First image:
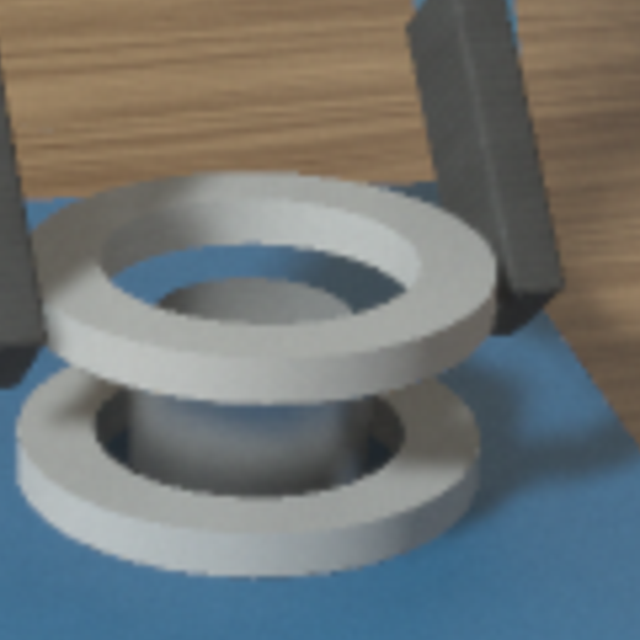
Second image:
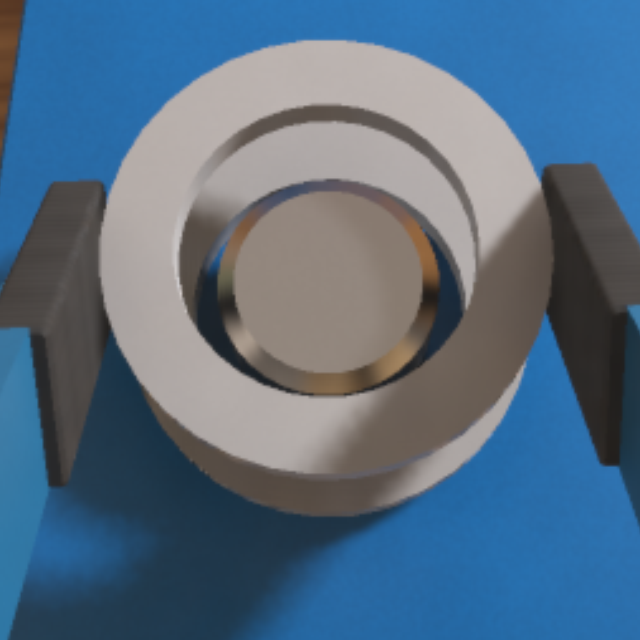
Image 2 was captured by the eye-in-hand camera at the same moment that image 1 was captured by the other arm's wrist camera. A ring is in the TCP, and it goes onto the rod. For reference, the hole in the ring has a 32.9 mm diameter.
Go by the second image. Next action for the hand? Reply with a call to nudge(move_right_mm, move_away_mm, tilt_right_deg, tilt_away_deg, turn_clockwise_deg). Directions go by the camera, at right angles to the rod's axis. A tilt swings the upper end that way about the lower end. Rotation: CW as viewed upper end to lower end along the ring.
nudge(0.0, -1.9, 0, 0, 0)
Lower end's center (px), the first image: (258, 305)
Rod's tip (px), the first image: (252, 317)
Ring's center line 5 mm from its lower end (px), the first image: (259, 260)
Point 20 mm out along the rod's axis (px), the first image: (257, 136)
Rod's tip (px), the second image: (328, 280)
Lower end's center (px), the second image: (326, 258)
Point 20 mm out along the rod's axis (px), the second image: (325, 227)
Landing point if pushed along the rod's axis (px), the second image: (327, 264)
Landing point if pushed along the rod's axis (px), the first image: (258, 324)
